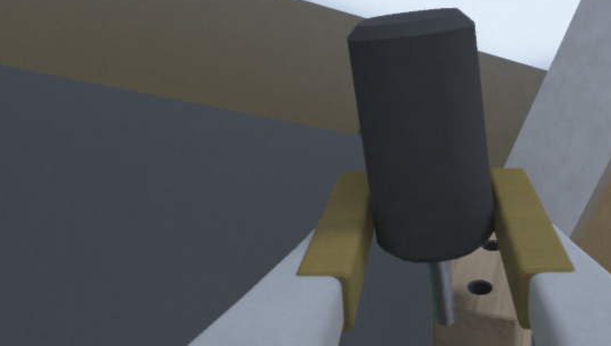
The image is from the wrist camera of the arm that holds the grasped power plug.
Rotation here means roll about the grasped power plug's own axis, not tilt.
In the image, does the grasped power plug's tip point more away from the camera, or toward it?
away
